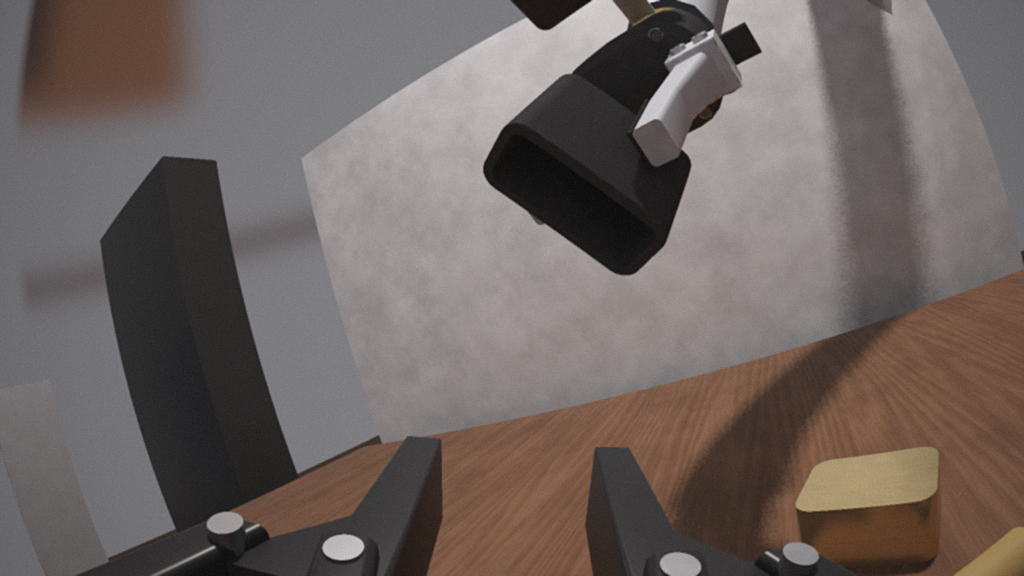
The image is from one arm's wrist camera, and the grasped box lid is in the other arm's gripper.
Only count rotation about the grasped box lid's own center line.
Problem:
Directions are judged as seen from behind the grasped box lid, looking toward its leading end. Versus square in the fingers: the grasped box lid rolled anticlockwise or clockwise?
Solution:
Clockwise
